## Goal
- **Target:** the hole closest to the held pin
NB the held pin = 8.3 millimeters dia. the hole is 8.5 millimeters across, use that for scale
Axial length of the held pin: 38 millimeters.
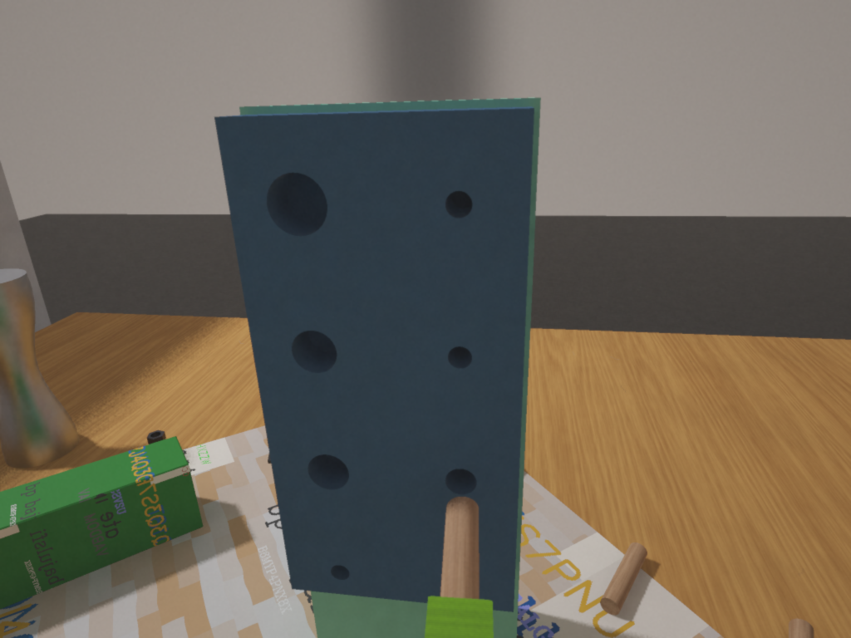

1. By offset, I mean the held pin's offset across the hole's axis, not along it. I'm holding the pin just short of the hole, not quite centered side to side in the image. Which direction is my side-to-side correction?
Leftward.
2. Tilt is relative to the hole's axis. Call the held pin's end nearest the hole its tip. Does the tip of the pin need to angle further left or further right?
Further right
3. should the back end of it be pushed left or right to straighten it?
left
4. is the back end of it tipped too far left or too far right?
right
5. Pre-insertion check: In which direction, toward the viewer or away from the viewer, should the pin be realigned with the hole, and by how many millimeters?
Toward the viewer, 1.2 mm
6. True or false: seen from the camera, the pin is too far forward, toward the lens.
False
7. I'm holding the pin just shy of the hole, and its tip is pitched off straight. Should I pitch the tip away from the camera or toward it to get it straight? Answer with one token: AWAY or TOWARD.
AWAY
